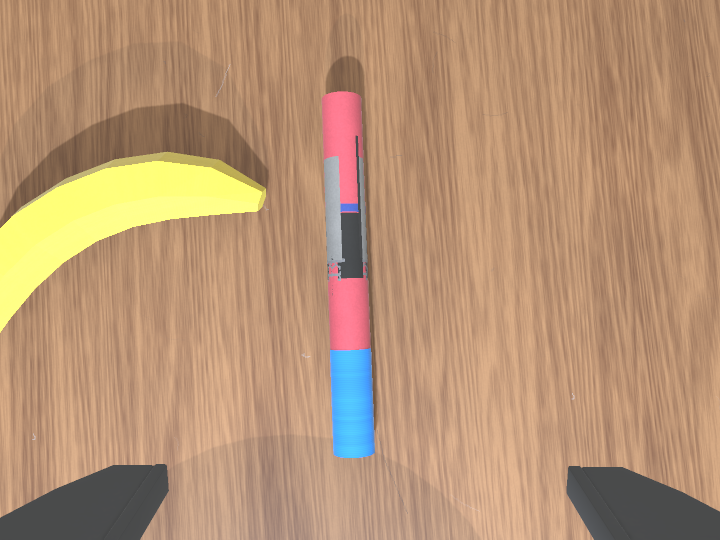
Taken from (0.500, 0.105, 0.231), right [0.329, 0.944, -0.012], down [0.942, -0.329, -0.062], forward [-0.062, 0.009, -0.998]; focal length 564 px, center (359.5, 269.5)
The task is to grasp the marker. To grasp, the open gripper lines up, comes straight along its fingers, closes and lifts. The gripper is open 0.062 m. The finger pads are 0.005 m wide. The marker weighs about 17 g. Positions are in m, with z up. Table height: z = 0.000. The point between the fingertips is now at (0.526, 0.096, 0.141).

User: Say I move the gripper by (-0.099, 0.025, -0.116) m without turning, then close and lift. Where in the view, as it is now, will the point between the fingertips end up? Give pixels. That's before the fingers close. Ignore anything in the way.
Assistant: (342, 102)

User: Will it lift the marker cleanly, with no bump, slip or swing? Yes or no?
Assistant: No

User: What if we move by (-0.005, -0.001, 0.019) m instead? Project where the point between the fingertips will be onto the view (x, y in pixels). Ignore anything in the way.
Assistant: (341, 488)

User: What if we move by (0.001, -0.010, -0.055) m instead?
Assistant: (329, 429)

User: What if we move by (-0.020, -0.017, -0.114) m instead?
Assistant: (303, 342)

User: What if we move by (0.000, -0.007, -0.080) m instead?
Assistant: (344, 403)

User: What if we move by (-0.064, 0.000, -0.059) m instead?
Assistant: (287, 179)
